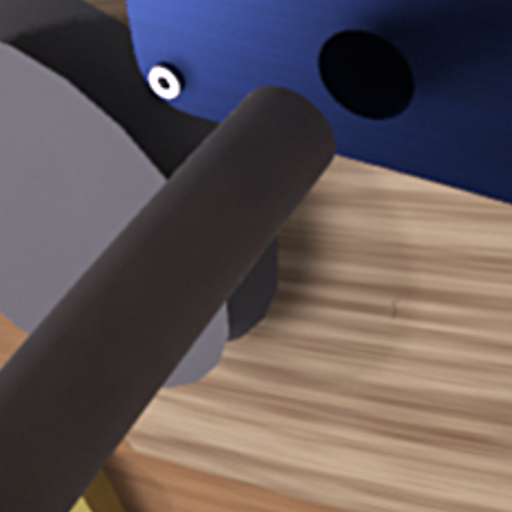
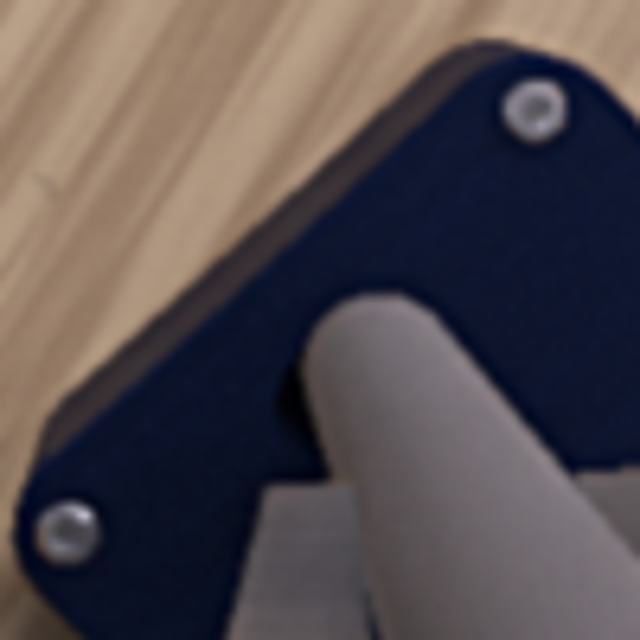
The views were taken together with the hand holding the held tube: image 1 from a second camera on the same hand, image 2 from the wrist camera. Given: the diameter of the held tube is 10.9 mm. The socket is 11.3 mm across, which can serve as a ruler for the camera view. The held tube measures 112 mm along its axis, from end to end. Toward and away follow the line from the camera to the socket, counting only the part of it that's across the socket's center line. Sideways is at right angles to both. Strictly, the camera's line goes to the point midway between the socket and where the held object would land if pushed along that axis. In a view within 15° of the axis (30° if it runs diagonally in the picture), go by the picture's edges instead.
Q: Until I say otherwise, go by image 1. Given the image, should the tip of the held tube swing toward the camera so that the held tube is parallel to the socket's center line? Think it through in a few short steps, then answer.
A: If it were straight, the held tube would be seen about 47° from end-on
It's seen about 49° from end-on
Its tail end leans 49 - 47 = 2° away from the camera, so its tip points toward the camera
Answer: No
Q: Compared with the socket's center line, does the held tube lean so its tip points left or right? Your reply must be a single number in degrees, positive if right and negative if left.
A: 0
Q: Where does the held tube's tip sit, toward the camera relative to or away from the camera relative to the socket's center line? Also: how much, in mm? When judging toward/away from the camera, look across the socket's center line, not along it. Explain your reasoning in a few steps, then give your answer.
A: Tip at [287, 131], socket at [365, 76]
Gap along the axis ≈ 9.4 mm
Pushed straight in, it lands at [328, 83]
Its miss has a component of 28.6 px away from the camera
Scale that way ≈ 6.95 px/mm
Offset = 28.6 / 6.95 = 4.1 mm
Answer: Away, 4.1 mm
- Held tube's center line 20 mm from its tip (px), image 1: [176, 262]
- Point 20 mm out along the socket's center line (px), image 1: [274, 189]
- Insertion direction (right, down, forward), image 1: [0.39, -0.61, 0.69]
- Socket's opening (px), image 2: [347, 405]
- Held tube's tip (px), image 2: [379, 368]
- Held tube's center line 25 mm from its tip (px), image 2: [405, 417]
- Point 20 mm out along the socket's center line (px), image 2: [363, 456]
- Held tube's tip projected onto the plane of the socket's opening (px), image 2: [370, 348]
